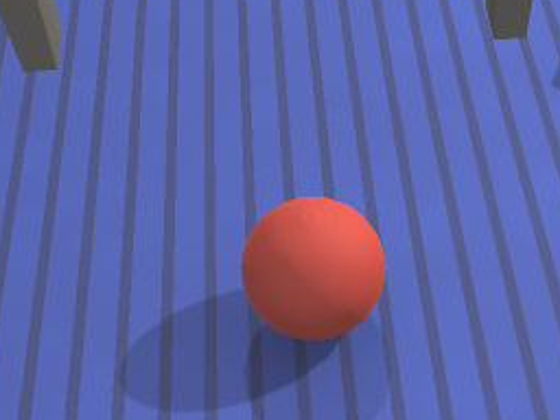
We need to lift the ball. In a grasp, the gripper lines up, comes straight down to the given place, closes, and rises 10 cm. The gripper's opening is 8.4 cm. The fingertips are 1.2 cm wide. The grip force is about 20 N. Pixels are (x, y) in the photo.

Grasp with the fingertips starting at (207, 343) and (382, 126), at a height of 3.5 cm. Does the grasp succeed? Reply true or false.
false
